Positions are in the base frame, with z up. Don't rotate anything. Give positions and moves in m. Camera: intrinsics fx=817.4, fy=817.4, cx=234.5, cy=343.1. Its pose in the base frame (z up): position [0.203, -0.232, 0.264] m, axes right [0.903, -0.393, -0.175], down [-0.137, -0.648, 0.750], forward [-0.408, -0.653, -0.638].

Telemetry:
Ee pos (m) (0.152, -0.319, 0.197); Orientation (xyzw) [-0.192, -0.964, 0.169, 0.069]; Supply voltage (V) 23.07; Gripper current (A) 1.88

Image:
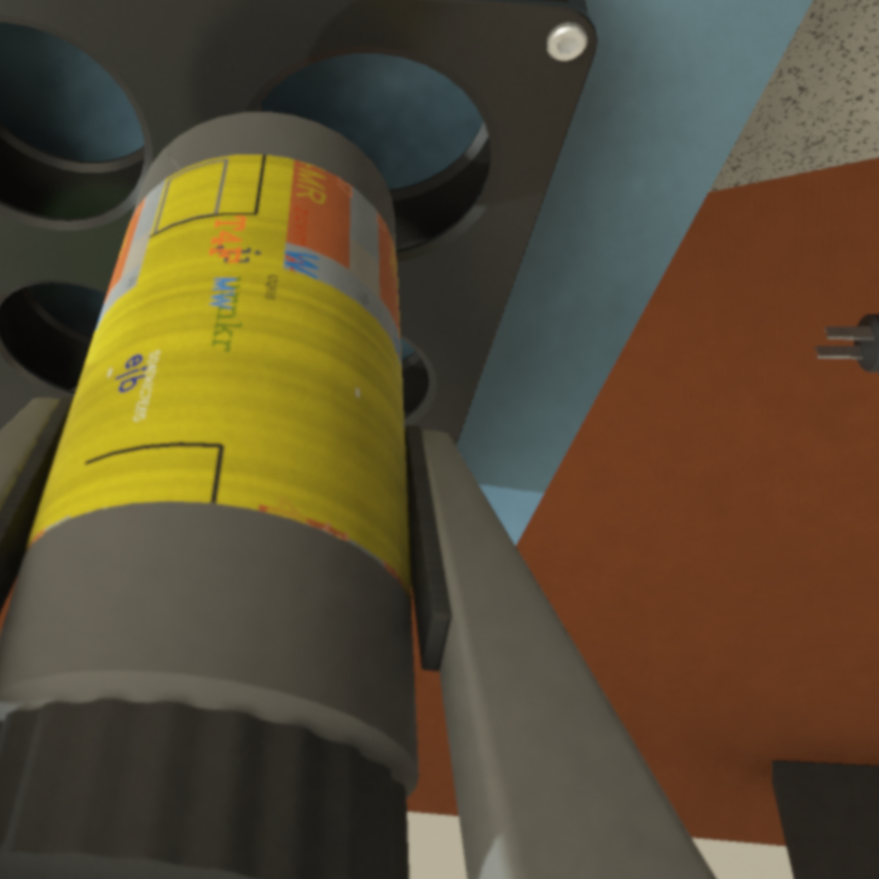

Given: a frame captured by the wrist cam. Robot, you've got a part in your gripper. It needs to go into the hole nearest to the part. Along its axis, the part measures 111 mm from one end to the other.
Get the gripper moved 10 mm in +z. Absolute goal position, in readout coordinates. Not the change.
(0.152, -0.319, 0.207)
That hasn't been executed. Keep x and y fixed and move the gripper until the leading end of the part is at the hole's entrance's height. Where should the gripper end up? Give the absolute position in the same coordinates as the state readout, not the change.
(0.152, -0.319, 0.179)
